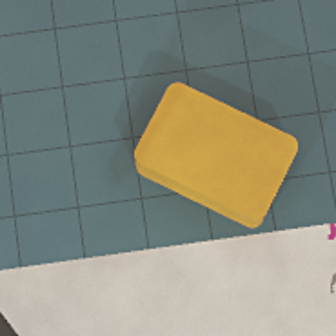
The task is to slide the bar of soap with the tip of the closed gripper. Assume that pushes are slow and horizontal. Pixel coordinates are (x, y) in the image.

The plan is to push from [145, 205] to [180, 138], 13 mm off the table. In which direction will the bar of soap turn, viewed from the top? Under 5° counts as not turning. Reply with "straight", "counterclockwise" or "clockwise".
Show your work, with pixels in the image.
In the image, it goes mostly up.
The center of mass is at [215, 156].
The push's line passes left of the center of mass.
Pushing up, left of the center of mass, turns it clockwise.
Answer: clockwise
